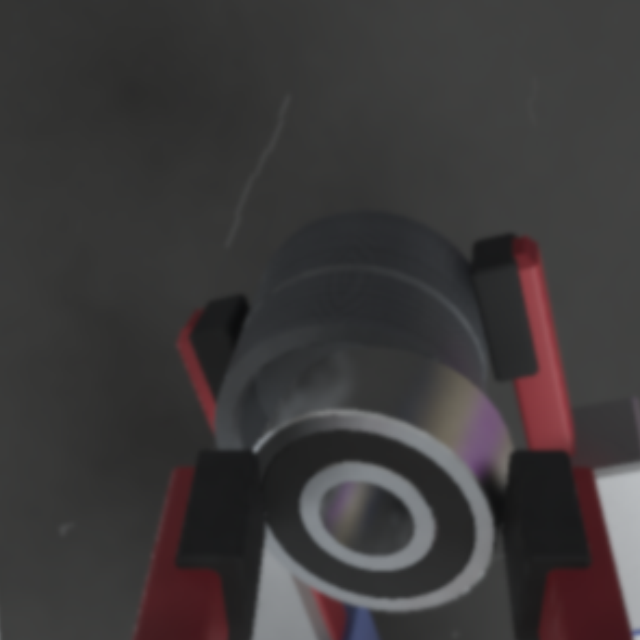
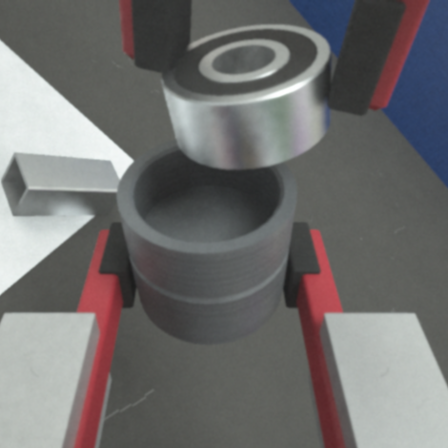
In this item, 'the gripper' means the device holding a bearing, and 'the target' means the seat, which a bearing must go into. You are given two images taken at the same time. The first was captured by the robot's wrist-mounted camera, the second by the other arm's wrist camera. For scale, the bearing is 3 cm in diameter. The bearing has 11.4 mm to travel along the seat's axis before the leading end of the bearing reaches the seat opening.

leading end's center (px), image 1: (393, 452)
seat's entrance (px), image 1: (347, 442)
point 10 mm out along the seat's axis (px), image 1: (338, 489)
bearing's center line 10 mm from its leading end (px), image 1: (372, 504)
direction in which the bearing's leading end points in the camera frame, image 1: [0.24, -0.65, 0.72]
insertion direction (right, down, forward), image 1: [0.09, -0.66, 0.74]
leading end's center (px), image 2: (251, 122)
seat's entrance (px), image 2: (206, 186)
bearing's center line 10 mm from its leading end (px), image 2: (245, 73)
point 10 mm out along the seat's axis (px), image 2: (205, 145)
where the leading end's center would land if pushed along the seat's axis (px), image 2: (249, 168)
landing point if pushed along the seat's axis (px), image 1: (401, 398)
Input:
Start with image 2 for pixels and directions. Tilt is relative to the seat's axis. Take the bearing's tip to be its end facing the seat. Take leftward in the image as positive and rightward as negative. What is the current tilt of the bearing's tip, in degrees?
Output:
-9°
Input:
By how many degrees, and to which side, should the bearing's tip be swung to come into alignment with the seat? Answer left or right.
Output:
9 degrees, left
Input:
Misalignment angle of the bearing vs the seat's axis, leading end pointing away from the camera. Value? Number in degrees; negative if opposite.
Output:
-2
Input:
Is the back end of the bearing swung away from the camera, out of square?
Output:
Yes
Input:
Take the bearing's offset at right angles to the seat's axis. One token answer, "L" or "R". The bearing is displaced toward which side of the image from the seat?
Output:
R
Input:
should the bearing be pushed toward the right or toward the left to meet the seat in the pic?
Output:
toward the left
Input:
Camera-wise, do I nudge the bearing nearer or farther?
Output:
nearer
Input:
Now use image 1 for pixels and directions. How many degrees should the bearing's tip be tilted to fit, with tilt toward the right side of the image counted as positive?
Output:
-9°
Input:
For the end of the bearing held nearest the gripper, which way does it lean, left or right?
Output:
left
